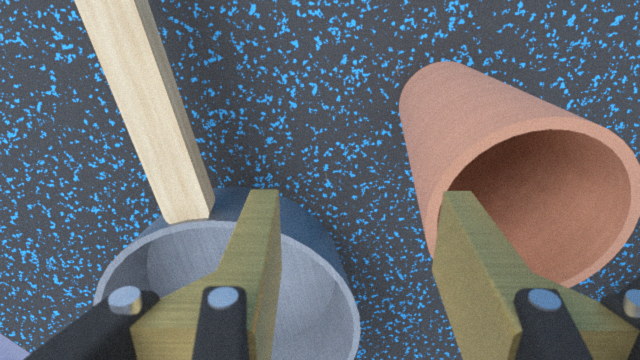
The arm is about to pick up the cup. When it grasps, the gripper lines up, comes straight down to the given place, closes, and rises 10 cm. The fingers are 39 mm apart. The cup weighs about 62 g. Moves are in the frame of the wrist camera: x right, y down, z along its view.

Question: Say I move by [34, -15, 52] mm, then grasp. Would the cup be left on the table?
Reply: No

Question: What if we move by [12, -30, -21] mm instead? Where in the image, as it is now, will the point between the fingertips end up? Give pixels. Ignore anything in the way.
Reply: [428, 95]
